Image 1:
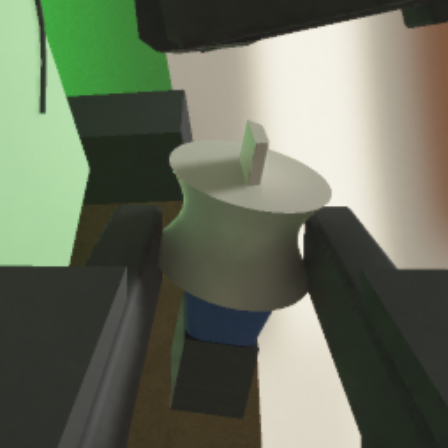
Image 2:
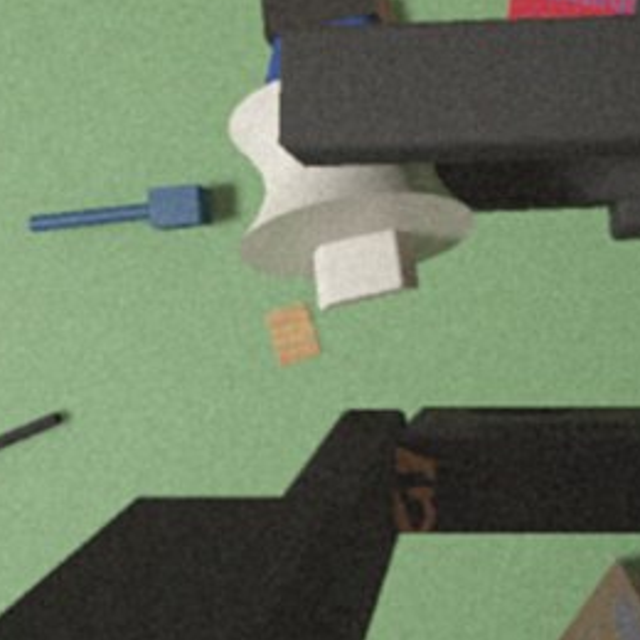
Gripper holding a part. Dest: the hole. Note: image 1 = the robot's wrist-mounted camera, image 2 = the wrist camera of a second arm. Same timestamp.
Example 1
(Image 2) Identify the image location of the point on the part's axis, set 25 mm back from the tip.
(349, 156)

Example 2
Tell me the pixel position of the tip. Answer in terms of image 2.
(367, 297)

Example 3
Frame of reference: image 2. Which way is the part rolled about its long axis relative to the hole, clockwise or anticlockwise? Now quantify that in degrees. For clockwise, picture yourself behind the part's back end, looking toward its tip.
5° clockwise

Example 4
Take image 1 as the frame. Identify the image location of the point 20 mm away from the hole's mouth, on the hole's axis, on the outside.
(215, 157)

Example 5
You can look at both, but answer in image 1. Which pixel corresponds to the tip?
(258, 132)

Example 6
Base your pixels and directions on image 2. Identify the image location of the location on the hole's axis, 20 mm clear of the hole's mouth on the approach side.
(519, 290)

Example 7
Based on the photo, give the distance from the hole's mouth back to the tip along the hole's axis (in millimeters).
19.3

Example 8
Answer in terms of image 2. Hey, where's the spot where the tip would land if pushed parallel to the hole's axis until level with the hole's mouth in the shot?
(365, 422)

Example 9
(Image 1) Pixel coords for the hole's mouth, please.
(202, 49)

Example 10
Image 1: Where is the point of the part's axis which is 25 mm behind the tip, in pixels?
(236, 234)

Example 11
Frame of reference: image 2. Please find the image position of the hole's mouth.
(519, 411)

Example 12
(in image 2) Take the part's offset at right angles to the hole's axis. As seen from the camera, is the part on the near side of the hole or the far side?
near

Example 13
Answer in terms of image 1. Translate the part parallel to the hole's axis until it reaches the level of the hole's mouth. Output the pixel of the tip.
(248, 46)

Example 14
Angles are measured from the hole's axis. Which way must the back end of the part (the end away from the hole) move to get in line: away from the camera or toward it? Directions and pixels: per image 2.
Toward it

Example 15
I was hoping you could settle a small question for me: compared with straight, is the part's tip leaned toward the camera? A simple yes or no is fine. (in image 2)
Yes

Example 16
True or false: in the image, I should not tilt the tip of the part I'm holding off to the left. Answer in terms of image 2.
False

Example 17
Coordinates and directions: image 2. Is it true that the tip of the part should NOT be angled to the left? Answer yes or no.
no

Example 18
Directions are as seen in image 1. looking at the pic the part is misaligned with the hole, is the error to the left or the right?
to the right
